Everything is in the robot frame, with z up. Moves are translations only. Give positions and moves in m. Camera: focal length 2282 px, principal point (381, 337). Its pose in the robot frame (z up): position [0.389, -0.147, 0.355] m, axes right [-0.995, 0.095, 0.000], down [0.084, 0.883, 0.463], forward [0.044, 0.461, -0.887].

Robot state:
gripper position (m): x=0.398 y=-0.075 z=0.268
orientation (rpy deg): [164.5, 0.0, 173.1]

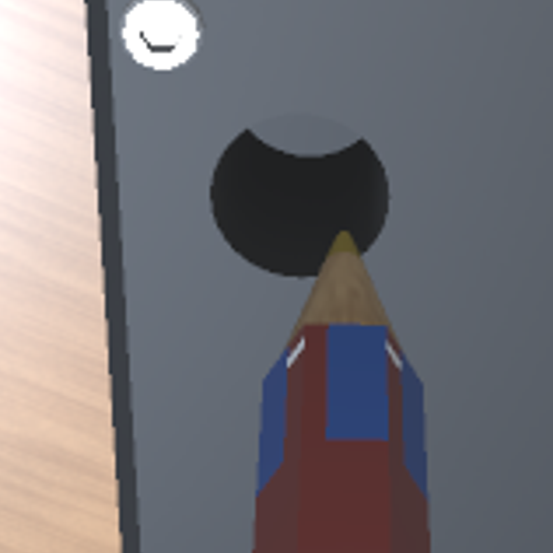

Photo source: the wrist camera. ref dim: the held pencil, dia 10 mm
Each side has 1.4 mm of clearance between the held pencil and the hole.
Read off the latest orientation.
[164.5, 0.0, 173.1]
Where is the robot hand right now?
x=0.398 y=-0.075 z=0.268
